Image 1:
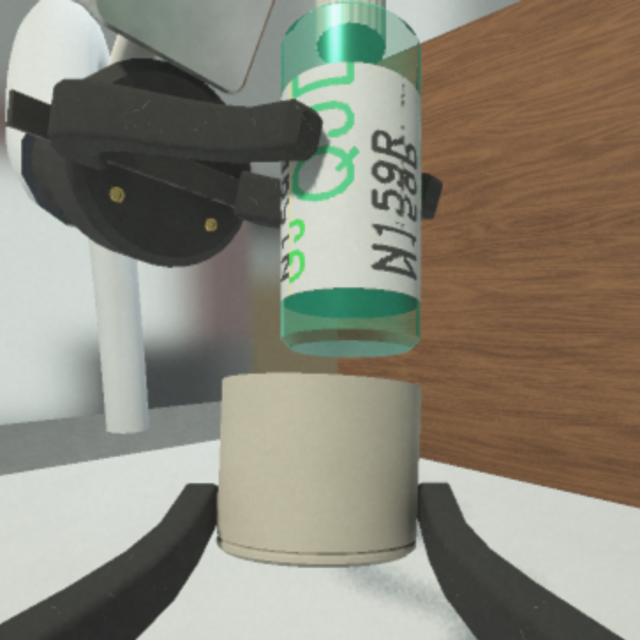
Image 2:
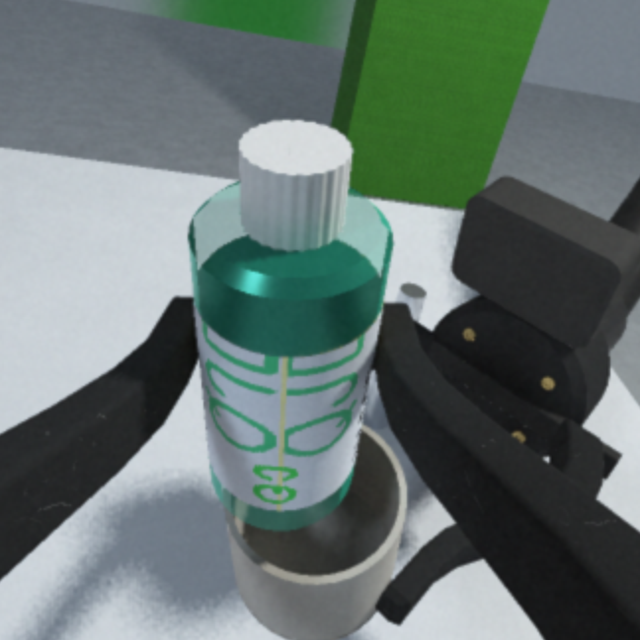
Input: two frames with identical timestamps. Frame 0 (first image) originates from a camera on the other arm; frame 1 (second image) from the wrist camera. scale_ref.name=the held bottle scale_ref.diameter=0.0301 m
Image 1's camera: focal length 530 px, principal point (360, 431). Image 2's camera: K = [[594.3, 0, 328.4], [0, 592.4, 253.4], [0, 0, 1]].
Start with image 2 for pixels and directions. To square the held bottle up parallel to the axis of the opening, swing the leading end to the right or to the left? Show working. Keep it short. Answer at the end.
Leading end at (282, 465)
50 mm back along its center line: (289, 294)
If it were straight, that would be at (275, 293)
The difference has a component of 14.3 px to the right
At about 6.24 px/mm, that's 14.3 / 6.24 = 2.3 mm
Its tail end leans asin(2.3 / 50) = 3° that way, so its leading end points to the left
So: Right

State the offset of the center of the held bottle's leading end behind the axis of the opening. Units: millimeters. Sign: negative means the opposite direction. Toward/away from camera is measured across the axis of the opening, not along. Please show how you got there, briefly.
Image 2: leading end at (282, 465), opening at (315, 487)
Image 1: leading end at (350, 349), opening at (323, 385)
Let g be the gap along the axis, d the offset away from image 2's camera, and s the offset to the right in image 2
s ≈ -7.3 mm
In image 2 it looks 4.2 mm out along the axis: 0.49 g + 0.87 d + 0.04 s = 4.2
In image 1 it looks 8.1 mm out along the axis: 1.0 g + 0.07 d + 0.07 s = 8.1
Solving: g = 8.6 mm, d = 0.3 mm
So: 0.3
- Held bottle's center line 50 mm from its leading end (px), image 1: (351, 118)
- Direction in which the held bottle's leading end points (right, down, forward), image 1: [0.00, 1.00, 0.02]
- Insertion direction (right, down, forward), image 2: [-0.03, 0.78, 0.63]
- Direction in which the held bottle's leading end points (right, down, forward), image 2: [-0.07, 0.78, 0.62]
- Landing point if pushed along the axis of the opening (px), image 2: (283, 487)
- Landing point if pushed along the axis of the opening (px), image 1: (349, 389)
